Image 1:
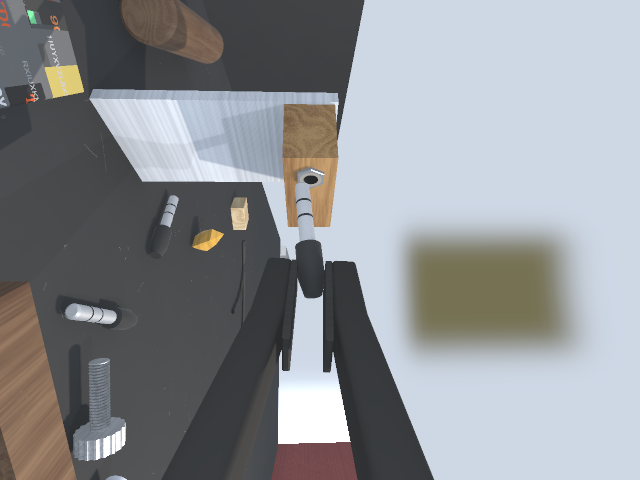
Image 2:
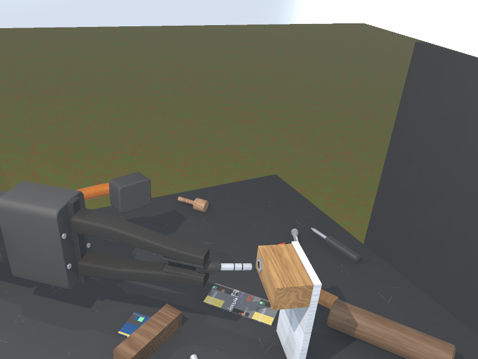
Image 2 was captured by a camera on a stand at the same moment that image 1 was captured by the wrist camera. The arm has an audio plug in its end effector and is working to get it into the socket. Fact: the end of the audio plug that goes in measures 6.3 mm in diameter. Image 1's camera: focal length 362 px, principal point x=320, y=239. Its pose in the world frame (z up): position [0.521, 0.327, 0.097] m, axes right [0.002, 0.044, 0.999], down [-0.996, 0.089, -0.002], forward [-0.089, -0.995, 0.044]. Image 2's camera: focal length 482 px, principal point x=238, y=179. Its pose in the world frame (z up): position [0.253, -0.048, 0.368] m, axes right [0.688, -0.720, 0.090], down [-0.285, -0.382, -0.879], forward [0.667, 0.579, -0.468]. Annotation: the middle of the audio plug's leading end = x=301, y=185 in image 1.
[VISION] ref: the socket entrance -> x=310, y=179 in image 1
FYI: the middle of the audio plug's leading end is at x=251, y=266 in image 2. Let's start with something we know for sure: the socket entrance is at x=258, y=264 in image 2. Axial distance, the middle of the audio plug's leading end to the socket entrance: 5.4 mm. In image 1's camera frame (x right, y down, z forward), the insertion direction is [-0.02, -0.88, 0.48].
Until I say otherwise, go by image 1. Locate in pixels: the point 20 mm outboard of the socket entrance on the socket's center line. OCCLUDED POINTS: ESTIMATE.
x=311, y=217

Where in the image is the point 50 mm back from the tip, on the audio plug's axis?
x=313, y=293

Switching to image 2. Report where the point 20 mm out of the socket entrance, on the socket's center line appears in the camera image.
x=237, y=266

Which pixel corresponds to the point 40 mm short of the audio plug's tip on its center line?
x=208, y=266

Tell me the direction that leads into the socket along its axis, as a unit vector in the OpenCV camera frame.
[0.97, -0.03, 0.24]

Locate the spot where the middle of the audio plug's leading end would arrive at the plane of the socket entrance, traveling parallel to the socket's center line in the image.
x=257, y=266

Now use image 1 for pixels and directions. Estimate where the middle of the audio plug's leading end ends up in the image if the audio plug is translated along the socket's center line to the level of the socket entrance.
x=301, y=175

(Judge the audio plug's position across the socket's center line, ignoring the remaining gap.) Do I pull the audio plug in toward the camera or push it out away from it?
Push it out away from the camera, 3.1 mm.

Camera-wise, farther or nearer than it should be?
Nearer

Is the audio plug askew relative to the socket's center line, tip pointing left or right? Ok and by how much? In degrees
Left, 5°
